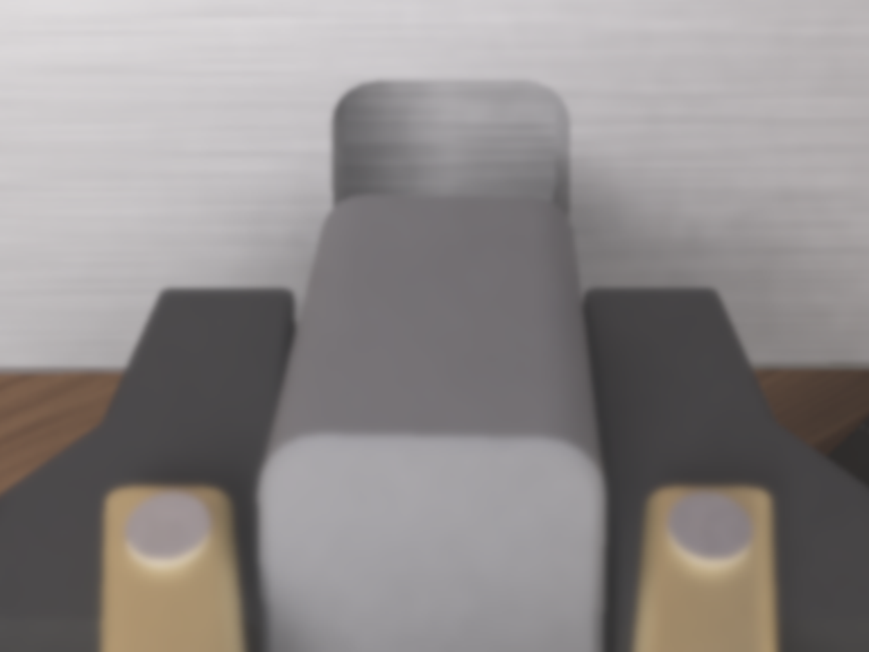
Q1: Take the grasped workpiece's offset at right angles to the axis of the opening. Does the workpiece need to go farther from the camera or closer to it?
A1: Closer to the camera, by 4.1 mm.

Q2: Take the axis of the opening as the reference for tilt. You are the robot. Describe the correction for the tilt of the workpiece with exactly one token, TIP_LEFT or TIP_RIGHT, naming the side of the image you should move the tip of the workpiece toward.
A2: TIP_LEFT
